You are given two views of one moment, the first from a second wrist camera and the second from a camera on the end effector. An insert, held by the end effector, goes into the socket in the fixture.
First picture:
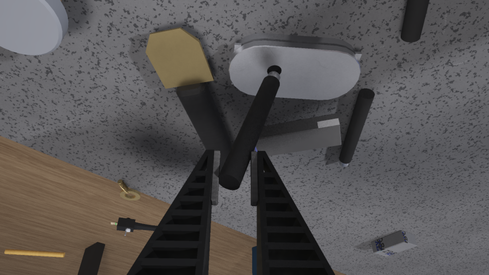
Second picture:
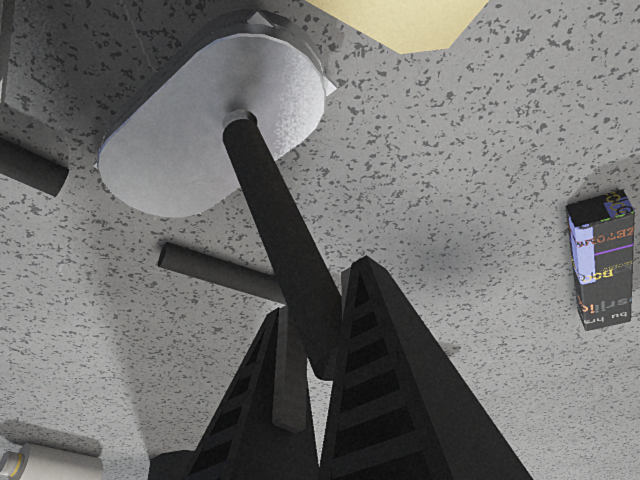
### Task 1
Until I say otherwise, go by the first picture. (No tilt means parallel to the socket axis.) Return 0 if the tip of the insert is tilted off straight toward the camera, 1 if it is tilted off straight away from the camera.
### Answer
1
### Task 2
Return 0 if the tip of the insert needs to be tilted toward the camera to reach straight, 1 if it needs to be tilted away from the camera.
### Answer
0
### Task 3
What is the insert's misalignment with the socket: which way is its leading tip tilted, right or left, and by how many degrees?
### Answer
Right, 16 degrees
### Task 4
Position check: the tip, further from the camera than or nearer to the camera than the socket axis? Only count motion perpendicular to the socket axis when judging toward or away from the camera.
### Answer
Further
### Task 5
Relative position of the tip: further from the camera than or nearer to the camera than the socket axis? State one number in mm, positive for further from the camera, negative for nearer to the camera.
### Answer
1.7
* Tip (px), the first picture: [274, 76]
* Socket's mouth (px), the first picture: [274, 70]
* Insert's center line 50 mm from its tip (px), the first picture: [242, 150]
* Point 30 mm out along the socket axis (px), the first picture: [278, 119]
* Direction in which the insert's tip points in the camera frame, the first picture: [0.29, -0.67, 0.69]
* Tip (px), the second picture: [235, 122]
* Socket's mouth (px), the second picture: [242, 121]
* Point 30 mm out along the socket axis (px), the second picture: [233, 224]
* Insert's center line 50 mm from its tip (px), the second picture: [306, 284]
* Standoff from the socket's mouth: 1.9 mm
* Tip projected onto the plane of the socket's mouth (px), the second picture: [235, 117]
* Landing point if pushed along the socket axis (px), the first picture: [273, 73]
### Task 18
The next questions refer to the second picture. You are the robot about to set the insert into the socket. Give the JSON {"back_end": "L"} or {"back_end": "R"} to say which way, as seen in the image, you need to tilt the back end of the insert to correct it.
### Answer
{"back_end": "L"}
